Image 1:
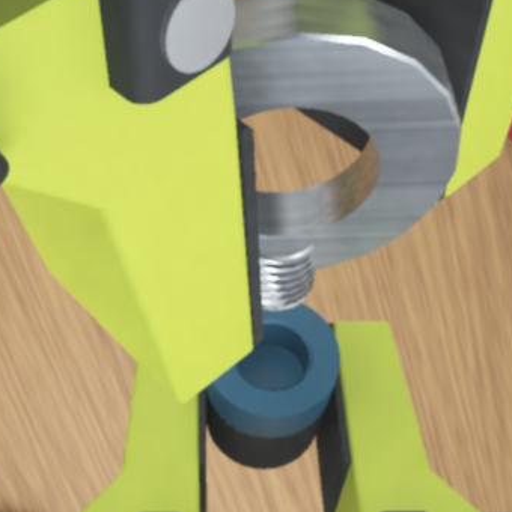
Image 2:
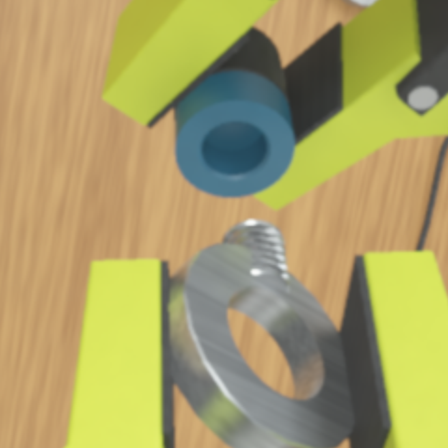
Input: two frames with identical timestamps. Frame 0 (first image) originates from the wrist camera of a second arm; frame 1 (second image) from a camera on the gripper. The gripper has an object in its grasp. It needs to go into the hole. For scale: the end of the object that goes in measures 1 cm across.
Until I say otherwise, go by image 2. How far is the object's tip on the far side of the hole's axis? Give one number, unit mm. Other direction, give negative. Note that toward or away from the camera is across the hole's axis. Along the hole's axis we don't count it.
0.7

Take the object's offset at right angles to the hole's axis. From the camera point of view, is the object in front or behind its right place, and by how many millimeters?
Behind, 0.7 mm

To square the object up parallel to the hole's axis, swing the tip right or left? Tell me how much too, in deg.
0.3 deg left

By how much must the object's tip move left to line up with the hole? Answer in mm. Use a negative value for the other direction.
1.4

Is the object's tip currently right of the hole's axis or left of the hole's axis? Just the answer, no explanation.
right

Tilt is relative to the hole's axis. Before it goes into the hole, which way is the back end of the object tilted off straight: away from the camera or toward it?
The back end is tilted 2.8° away from the camera.

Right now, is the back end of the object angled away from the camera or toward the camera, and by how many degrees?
Away from the camera, 2.8 degrees

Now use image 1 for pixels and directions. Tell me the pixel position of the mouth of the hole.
(272, 354)

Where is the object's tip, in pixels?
(274, 279)

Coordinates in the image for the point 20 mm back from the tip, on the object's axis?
(283, 167)

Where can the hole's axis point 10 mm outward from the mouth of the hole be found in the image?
(277, 322)

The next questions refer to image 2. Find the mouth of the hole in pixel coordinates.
(234, 151)

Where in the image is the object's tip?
(252, 241)

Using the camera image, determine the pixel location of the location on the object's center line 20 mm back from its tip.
(261, 342)

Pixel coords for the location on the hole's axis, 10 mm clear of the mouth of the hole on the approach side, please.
(238, 188)

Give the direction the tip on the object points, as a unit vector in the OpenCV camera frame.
[-0.01, -0.76, 0.65]

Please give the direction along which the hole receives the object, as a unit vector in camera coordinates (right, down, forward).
[-0.01, -0.73, 0.68]

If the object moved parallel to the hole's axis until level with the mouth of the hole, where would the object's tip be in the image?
(243, 153)

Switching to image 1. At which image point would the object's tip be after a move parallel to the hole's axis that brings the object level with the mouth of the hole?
(262, 357)
